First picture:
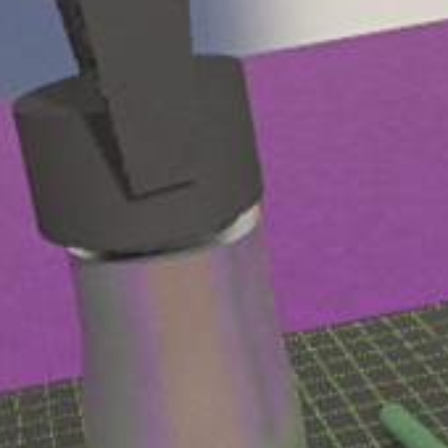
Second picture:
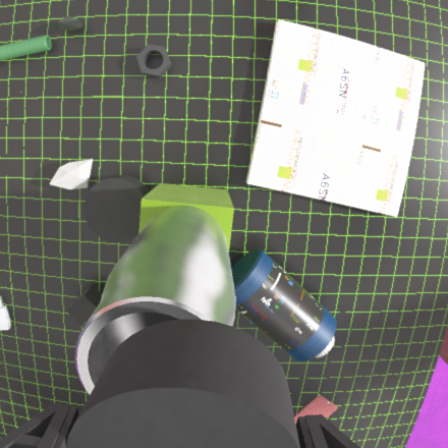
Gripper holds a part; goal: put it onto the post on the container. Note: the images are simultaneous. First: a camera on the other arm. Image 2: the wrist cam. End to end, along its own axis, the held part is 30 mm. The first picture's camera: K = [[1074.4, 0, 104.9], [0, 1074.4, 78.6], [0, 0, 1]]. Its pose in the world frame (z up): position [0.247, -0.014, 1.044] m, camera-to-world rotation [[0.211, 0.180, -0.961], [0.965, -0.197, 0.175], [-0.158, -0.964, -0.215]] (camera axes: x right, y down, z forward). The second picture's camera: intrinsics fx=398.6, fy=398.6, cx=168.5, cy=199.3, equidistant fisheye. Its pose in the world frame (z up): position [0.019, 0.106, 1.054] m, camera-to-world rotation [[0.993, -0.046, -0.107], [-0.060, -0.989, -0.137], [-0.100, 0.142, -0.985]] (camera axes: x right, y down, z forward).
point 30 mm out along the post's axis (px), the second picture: (134, 435)
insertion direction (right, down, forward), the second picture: [0.10, -0.14, 0.98]
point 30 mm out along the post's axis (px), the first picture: (142, 104)
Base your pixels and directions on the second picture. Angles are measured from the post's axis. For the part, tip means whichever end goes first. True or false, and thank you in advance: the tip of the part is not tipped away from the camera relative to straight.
True
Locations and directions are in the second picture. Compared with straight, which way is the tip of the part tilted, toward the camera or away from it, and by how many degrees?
Toward the camera, 1.8°
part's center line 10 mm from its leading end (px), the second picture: (190, 422)
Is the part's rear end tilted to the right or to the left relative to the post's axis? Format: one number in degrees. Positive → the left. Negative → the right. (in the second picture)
2.1
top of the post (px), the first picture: (160, 219)
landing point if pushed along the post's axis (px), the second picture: (194, 383)
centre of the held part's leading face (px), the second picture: (193, 400)
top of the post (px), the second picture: (151, 371)
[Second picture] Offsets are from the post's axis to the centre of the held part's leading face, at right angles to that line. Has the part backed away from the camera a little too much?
Yes
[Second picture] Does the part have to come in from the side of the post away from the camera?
Yes
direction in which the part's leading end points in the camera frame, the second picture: [0.14, -0.17, 0.98]
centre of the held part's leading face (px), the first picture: (150, 206)
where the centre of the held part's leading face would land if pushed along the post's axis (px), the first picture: (155, 240)
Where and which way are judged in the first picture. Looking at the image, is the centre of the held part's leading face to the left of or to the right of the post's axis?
left
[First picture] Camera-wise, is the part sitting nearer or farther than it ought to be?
nearer
